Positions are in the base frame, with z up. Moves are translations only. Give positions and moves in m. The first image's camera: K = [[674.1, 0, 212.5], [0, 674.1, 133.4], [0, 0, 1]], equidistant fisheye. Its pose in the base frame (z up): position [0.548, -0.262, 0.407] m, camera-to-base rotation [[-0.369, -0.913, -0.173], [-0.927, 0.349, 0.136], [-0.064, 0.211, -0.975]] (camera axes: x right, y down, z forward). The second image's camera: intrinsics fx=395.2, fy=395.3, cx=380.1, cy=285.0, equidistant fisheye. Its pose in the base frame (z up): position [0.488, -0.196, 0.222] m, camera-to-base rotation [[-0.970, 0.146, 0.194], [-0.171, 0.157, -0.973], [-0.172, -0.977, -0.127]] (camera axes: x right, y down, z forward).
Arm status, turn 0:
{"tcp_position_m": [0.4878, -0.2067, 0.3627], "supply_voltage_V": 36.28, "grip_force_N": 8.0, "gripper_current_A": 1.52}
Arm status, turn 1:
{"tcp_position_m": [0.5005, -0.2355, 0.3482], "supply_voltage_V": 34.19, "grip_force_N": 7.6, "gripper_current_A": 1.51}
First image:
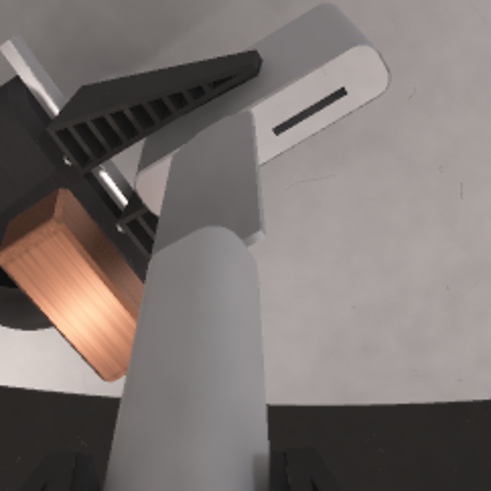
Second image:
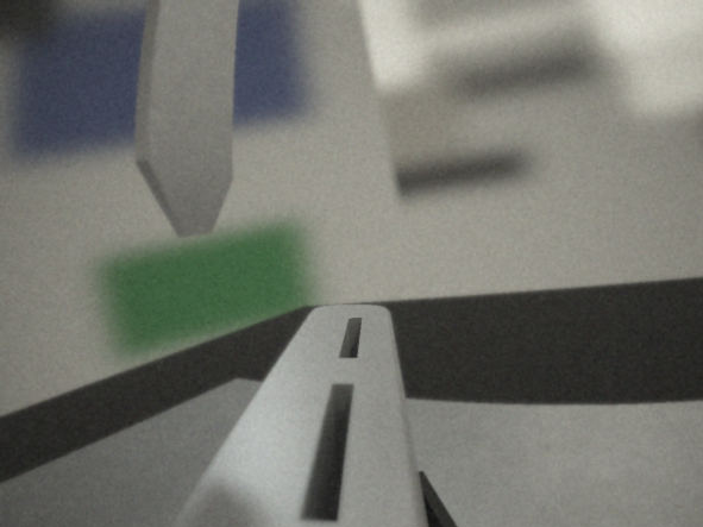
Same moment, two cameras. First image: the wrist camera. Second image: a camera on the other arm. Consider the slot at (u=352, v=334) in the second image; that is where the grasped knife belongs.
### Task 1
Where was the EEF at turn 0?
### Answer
[0.4878, -0.2067, 0.3627]
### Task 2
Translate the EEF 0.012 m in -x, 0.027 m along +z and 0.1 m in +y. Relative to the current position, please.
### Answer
[-0.0120, 0.1000, 0.0270]
